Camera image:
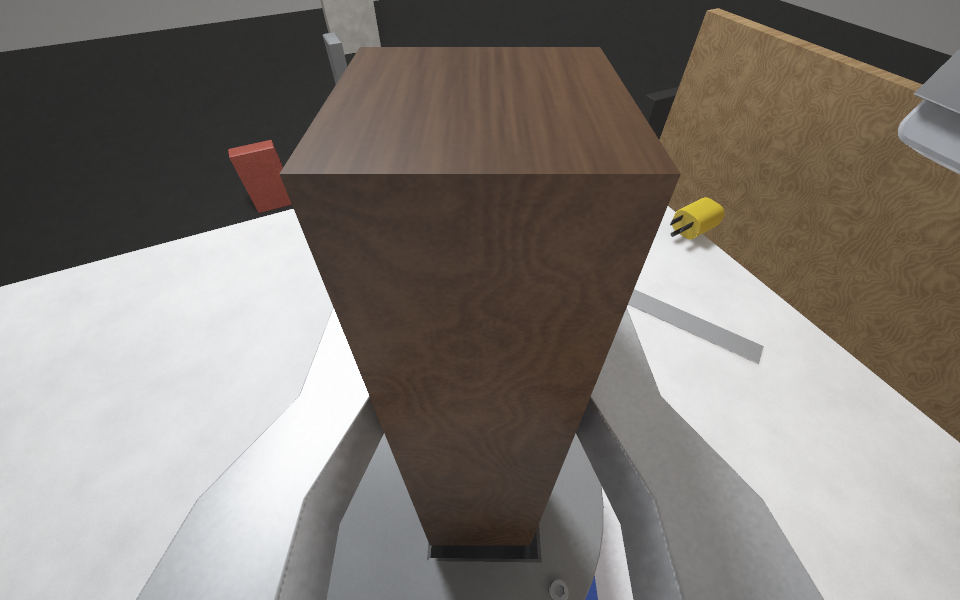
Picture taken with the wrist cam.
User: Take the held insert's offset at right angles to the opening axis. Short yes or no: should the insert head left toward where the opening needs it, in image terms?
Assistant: No
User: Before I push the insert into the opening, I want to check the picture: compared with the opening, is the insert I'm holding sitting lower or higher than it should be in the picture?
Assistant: higher
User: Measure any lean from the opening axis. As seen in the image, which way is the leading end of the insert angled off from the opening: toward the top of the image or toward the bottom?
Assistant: bottom
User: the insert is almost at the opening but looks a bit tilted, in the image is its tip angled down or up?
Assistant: its tip is angled down.
